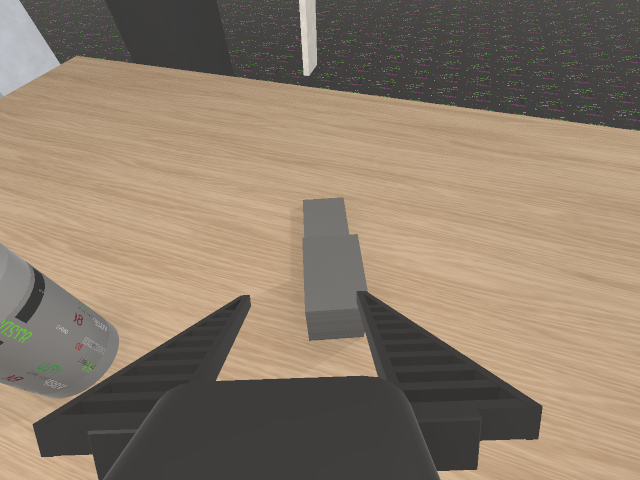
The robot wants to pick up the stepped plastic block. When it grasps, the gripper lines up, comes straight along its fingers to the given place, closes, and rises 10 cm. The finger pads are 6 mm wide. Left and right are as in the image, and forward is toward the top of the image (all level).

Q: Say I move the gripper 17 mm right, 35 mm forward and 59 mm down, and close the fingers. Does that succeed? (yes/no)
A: yes

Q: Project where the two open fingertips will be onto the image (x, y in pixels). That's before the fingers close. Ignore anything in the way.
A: (295, 293) and (370, 291)
